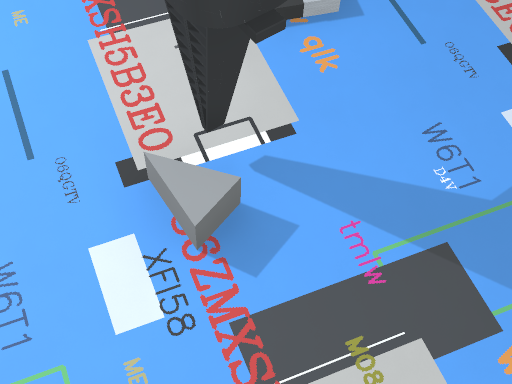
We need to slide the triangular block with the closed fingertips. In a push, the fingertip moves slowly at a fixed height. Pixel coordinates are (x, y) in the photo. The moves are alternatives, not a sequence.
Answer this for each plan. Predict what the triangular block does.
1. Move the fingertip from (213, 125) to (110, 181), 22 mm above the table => It slides, and turns counterclockwise by about 20° (seen from above).
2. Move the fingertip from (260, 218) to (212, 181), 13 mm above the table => It slides, and turns counterclockwise by about 30° (seen from above).
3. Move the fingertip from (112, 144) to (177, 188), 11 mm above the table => It slides along with almost no turn.
